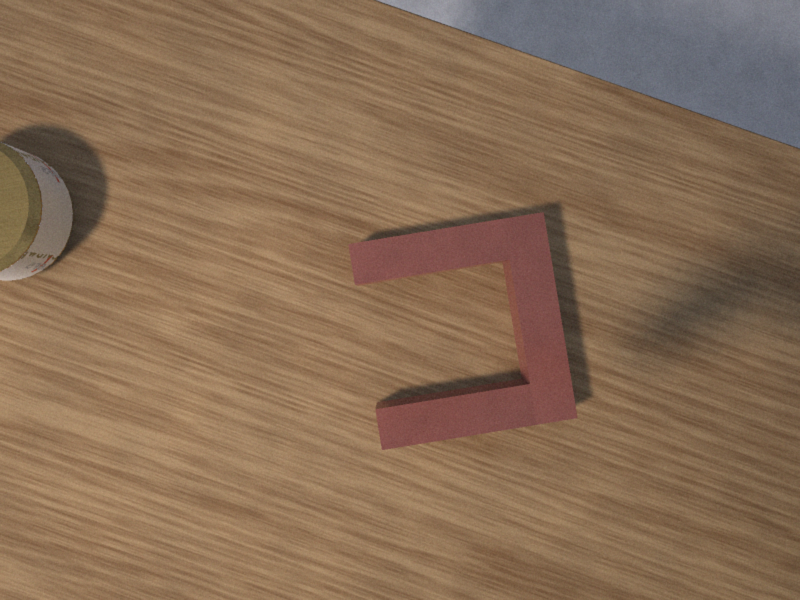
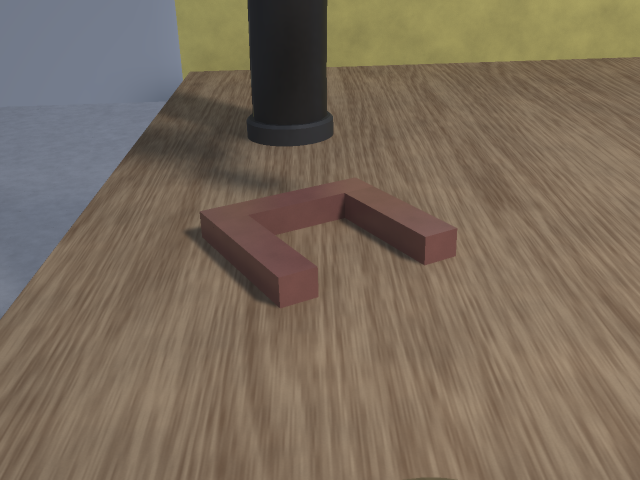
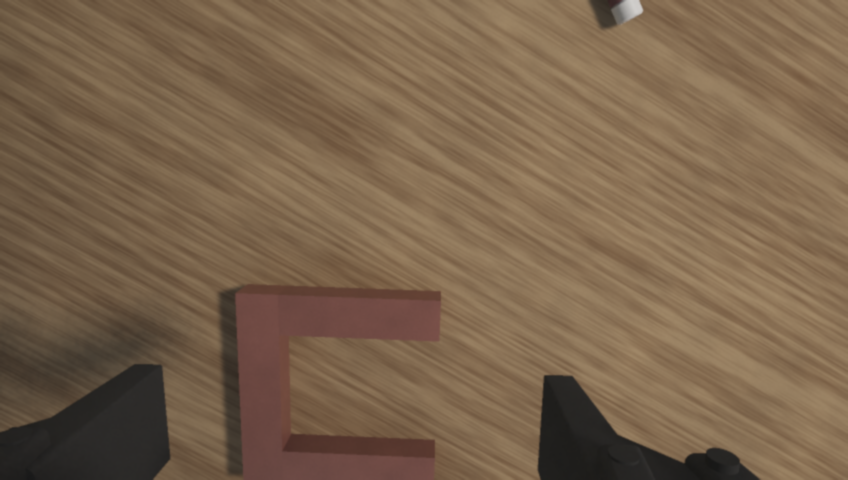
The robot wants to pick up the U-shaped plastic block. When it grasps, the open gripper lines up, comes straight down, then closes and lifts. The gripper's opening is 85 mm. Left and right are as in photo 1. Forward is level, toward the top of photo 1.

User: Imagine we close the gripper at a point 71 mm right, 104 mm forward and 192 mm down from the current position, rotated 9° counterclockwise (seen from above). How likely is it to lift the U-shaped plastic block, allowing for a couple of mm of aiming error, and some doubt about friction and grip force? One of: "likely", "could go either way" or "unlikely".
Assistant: likely
